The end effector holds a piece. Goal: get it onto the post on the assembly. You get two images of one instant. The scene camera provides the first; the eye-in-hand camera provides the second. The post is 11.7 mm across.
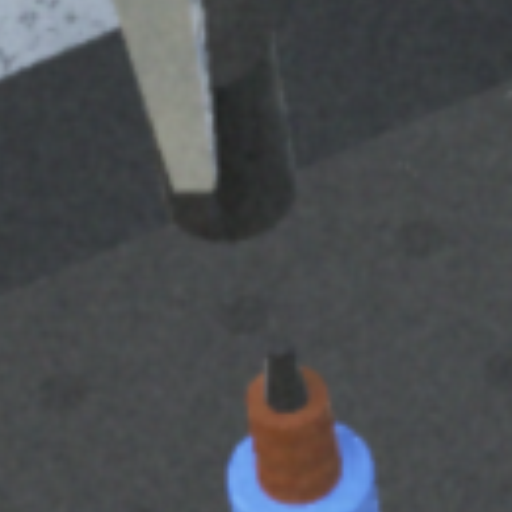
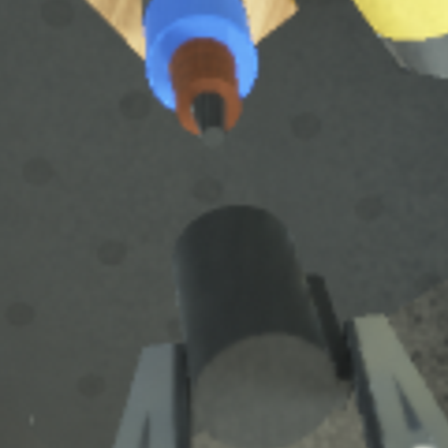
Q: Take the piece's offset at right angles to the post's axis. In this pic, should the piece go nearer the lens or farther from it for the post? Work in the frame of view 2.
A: Nearer
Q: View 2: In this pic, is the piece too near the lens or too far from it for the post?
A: Too far
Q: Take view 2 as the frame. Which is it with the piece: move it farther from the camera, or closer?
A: Move it closer to the camera, 2.7 mm.
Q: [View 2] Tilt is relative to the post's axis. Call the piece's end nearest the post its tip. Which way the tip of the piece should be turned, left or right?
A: It should be turned to the right.
